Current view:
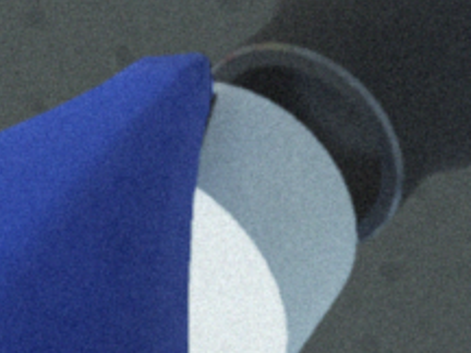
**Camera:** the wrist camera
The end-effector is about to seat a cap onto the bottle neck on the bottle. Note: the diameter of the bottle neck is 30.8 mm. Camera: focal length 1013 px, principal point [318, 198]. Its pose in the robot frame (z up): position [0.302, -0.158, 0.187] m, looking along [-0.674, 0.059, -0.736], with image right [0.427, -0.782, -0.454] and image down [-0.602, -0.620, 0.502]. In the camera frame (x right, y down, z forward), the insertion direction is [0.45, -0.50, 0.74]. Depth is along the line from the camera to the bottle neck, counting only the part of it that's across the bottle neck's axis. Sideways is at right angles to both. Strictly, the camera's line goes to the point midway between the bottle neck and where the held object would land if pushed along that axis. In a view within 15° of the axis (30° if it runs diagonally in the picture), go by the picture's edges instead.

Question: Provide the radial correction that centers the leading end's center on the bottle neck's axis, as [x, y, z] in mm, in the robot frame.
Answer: [5.3, -1.7, 0.0]

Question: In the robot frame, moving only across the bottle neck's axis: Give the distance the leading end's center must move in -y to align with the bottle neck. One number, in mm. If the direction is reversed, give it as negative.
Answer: 2

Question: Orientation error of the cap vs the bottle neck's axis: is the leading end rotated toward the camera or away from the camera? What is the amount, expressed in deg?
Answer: away, 7 degrees

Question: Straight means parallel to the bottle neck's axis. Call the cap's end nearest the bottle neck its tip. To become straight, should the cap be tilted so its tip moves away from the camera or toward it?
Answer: It should be tilted so its tip moves toward the camera.

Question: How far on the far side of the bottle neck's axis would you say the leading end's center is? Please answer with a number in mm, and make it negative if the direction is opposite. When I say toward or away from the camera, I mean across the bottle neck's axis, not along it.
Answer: 5

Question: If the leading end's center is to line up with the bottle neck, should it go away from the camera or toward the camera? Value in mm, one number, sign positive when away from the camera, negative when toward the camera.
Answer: -5

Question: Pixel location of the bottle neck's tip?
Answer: [293, 154]

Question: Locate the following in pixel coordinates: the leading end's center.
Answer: [227, 210]

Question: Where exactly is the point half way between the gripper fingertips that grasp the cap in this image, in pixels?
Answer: [203, 233]

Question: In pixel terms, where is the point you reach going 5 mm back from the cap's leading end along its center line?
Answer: [209, 229]

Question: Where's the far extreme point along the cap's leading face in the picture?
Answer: [158, 279]

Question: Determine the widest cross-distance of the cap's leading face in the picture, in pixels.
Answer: 276 px

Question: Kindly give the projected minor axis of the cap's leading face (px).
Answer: 212 px

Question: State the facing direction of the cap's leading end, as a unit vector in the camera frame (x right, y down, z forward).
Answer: [0.38, -0.45, 0.81]

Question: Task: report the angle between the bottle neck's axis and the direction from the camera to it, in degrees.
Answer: 42 degrees

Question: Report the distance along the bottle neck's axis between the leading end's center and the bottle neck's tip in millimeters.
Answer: 10 mm

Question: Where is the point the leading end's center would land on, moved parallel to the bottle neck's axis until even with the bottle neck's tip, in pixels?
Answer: [267, 171]
